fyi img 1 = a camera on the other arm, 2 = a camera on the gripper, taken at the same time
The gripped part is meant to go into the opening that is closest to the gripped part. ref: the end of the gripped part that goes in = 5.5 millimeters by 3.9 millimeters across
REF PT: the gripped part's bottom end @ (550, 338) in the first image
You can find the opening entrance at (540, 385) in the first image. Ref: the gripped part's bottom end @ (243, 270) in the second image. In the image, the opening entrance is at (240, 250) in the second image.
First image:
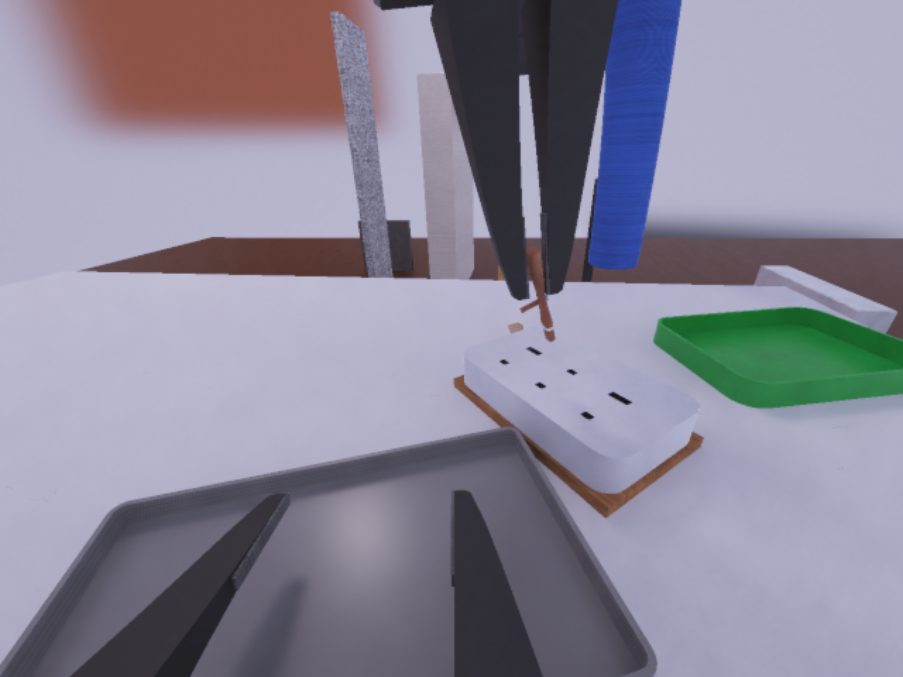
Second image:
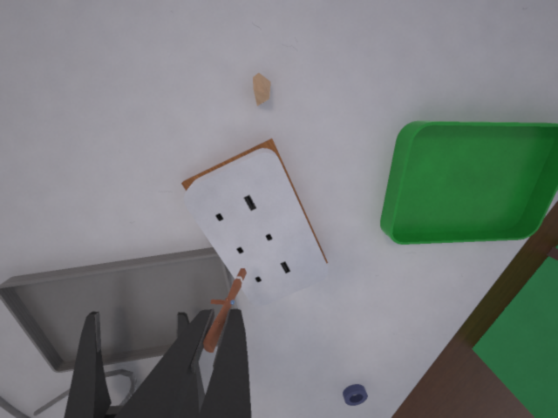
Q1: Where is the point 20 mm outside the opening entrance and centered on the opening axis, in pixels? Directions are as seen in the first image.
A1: (543, 356)
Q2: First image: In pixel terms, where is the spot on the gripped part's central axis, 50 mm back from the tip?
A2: (533, 262)
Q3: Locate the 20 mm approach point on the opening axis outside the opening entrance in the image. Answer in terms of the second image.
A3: (238, 264)
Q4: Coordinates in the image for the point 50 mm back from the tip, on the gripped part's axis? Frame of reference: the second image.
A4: (213, 336)
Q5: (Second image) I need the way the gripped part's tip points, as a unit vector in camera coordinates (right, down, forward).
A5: [0.22, -0.52, 0.82]
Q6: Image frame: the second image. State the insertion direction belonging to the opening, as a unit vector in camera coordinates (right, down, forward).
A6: [-0.10, -0.38, 0.92]
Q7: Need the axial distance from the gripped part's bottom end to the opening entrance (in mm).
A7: 30 mm
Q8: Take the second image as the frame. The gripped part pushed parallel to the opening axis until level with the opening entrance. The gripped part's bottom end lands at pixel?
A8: (244, 248)
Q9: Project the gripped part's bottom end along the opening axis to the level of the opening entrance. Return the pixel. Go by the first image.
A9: (546, 383)
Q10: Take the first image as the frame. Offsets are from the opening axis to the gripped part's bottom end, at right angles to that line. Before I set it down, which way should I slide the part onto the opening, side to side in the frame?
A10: Left
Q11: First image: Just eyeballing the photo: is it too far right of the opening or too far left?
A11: It's too far right.
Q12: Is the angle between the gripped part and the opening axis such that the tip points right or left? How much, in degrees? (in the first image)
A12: right, 13.1 degrees
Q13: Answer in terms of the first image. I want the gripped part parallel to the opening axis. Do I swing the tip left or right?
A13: left
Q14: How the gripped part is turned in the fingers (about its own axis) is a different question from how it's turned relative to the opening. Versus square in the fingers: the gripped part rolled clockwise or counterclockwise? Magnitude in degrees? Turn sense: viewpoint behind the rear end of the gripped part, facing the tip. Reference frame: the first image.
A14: Unclear from this view: probably between 10.0 degrees clockwise and 32.0 degrees counterclockwise. I'd look again from closer, or from another side.
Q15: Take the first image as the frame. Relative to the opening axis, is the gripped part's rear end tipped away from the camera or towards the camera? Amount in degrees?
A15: towards, 16.7 degrees
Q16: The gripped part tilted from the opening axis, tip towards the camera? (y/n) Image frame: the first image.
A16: no
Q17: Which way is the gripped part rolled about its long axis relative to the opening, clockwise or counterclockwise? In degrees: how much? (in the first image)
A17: Unclear from this view: somewhere between 45.0 degrees clockwise and 3.0 degrees clockwise. A closer look or another angle would help.
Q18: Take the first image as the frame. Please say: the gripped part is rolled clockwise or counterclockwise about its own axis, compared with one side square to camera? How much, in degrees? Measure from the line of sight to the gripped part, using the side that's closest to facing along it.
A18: Hard to tell from this view: probably between 16.0 degrees counterclockwise and 81.0 degrees counterclockwise. A closer look or another angle would help.
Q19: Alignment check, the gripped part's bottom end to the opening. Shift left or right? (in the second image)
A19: left
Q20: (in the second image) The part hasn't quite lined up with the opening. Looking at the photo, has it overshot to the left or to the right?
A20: It has overshot to the right.
